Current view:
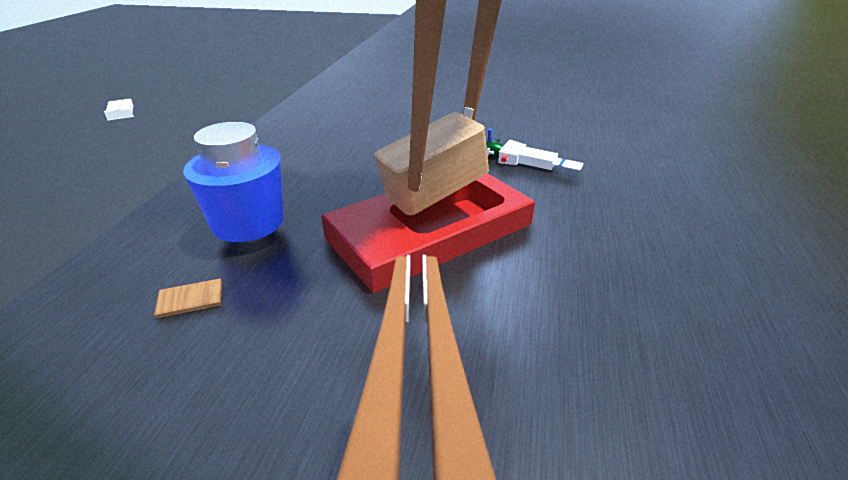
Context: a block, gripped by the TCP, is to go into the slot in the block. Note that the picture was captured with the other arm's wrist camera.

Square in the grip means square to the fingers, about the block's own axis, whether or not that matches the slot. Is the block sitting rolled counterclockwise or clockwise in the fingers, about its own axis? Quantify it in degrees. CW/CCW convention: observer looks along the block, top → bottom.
30.2° clockwise

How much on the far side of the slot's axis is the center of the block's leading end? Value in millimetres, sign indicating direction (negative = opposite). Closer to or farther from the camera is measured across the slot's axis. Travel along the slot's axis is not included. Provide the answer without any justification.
4

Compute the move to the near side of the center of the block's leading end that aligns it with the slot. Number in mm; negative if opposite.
4

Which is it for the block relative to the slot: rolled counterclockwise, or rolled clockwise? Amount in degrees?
1.5° clockwise

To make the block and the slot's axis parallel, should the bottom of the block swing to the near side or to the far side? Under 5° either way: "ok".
Near side

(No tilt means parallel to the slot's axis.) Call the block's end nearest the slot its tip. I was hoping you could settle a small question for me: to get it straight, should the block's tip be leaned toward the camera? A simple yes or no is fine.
Yes

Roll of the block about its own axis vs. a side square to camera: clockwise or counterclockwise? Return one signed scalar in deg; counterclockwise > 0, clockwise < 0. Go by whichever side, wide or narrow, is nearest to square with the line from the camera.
28.1

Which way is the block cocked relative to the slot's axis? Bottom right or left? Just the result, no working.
Right

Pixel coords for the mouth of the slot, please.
(447, 204)

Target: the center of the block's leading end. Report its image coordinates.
(437, 184)

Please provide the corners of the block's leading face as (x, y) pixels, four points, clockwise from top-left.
(386, 196), (462, 155), (489, 172), (410, 216)

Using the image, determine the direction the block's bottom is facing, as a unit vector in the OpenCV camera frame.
[0.19, 0.73, 0.66]

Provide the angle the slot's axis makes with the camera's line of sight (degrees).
58.5

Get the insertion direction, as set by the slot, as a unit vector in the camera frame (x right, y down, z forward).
[0.01, 0.81, 0.58]

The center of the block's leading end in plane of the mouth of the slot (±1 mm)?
No

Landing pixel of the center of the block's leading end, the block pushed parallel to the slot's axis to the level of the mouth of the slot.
(437, 199)
